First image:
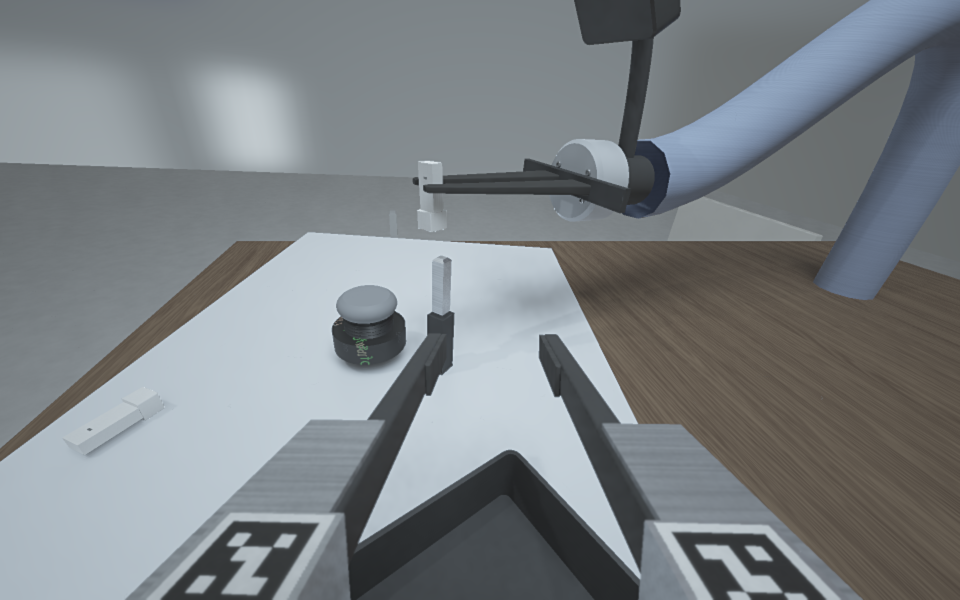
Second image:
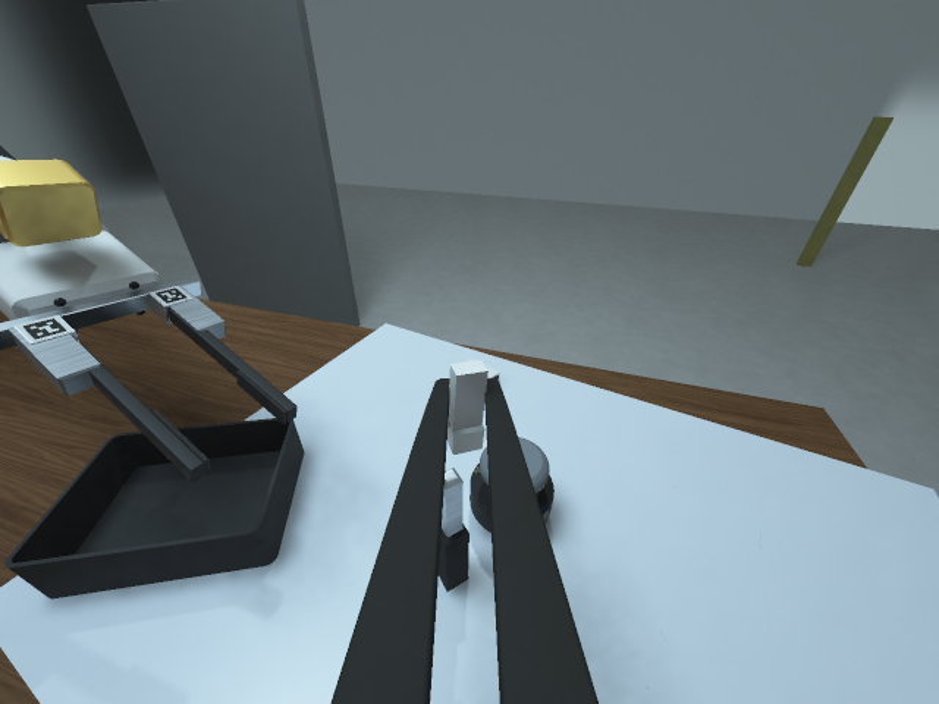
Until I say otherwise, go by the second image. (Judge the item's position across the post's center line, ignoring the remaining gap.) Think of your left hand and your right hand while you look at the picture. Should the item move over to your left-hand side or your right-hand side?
It should move over to the left-hand side.
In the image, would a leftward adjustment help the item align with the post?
Yes
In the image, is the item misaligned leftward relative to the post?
No
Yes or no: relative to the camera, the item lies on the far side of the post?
Yes
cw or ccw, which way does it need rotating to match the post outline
ccw
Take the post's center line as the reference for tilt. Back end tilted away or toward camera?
away
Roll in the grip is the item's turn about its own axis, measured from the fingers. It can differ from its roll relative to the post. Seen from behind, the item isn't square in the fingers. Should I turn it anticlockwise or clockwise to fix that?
clockwise
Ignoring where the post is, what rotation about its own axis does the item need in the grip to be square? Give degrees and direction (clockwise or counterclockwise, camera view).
19.4° clockwise
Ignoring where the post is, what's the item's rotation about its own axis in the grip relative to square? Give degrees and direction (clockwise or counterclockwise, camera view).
19.4° counterclockwise
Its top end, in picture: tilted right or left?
right
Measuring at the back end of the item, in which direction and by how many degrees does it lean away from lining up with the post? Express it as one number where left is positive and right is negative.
-3.0°
